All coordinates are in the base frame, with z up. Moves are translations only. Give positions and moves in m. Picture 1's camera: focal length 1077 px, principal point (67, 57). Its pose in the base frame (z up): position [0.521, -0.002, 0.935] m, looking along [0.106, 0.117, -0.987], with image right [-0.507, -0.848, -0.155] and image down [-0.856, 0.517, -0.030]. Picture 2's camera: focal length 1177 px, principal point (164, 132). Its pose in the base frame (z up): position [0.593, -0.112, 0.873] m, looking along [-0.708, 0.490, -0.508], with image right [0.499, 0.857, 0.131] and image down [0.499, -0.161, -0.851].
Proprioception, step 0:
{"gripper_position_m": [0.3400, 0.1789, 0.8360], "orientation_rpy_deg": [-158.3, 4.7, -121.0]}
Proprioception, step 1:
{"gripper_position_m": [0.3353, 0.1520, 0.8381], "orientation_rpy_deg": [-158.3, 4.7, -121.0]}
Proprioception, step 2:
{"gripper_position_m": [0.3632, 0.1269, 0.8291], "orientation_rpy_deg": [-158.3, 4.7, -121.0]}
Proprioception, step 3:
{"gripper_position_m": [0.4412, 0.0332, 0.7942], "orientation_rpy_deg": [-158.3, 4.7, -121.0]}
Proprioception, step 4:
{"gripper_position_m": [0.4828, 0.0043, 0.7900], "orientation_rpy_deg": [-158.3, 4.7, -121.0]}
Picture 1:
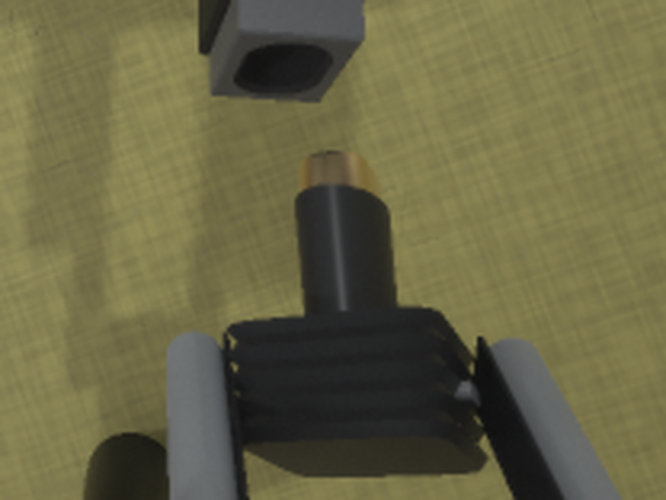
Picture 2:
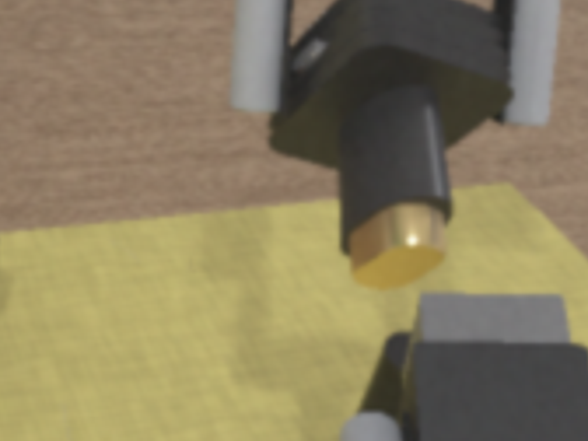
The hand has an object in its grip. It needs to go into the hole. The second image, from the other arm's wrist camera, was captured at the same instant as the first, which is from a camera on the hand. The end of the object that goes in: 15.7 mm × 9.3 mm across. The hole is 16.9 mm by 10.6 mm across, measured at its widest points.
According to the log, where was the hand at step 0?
[0.3400, 0.1789, 0.8360]
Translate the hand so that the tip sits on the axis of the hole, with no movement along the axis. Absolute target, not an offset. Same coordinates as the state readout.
[0.4887, 0.0097, 0.7957]
